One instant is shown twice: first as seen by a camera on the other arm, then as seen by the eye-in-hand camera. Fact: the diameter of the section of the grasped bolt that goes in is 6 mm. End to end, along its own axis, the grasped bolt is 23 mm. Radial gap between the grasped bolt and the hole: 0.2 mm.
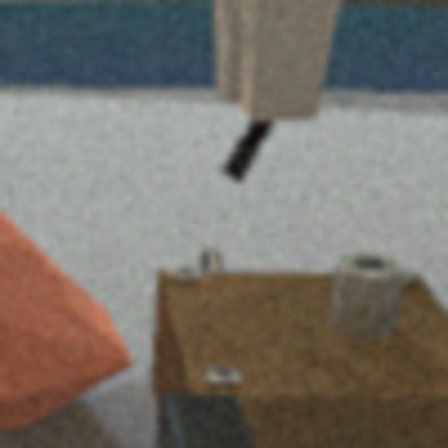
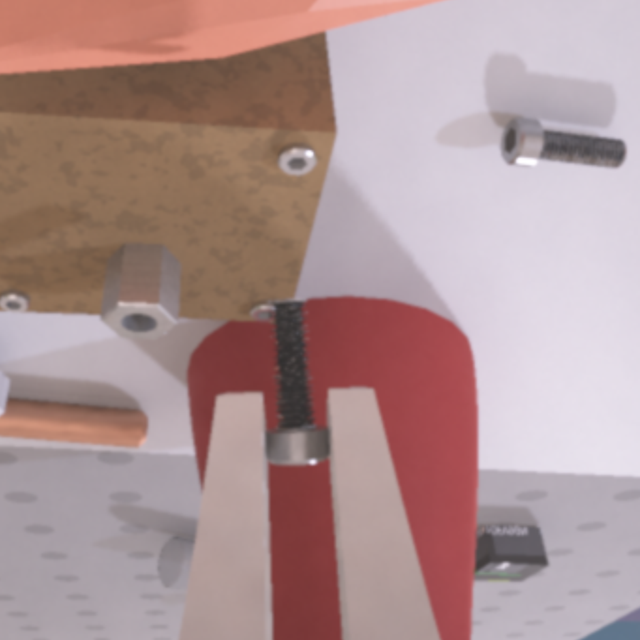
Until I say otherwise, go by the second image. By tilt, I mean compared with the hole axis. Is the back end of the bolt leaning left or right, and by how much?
Right, 5°
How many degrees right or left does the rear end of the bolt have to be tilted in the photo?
5° left.
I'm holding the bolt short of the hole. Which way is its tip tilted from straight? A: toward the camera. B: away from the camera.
A
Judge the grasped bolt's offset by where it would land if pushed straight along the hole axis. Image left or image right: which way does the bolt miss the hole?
Image right
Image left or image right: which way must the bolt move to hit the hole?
Image left
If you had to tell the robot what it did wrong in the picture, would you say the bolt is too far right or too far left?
I'd say it's too far right.
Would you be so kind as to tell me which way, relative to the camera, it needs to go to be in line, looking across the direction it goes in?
Away from the camera
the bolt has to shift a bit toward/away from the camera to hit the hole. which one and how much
away, 23 mm
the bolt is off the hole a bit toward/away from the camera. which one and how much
toward, 23 mm
